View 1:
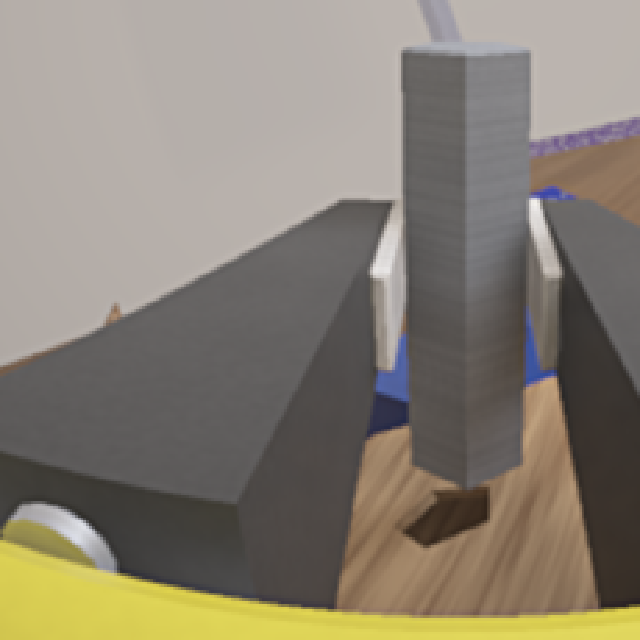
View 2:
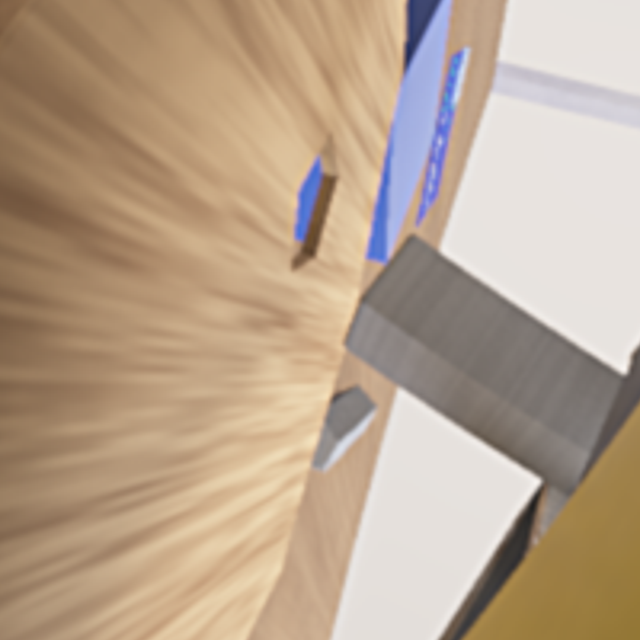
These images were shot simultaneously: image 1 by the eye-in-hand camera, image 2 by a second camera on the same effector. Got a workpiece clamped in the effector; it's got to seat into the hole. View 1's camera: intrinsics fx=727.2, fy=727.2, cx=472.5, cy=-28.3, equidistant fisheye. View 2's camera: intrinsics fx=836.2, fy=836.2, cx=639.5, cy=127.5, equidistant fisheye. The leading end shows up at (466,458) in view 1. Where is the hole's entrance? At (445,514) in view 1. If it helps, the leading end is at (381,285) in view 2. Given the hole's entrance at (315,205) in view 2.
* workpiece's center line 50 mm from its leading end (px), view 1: (466,154)
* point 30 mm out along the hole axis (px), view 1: (374,363)
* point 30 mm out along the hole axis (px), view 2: (558,267)
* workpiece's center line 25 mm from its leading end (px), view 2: (556,404)
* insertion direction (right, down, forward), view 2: [-0.97, -0.24, -0.10]
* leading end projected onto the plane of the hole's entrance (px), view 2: (303,264)
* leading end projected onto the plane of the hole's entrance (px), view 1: (488,504)
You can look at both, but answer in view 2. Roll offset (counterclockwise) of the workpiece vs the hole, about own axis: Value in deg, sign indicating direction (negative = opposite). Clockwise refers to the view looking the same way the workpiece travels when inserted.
18.3
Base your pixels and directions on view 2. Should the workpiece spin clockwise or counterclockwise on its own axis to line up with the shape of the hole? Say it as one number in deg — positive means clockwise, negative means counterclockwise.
18.3
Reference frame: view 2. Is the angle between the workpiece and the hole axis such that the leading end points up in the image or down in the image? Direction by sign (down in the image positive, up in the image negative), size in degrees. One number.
-20.7
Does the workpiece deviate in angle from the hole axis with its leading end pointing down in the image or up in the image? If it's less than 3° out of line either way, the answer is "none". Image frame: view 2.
up
